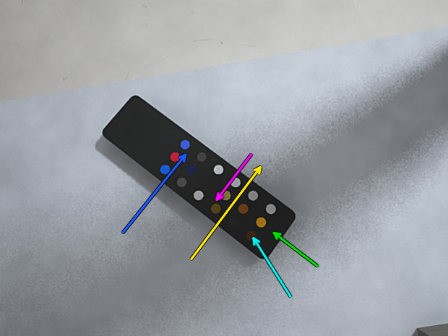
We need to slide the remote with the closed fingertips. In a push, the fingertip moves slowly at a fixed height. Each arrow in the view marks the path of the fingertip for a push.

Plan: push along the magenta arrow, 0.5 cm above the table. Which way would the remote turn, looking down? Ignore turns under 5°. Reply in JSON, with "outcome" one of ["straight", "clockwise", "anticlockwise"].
{"outcome": "clockwise"}
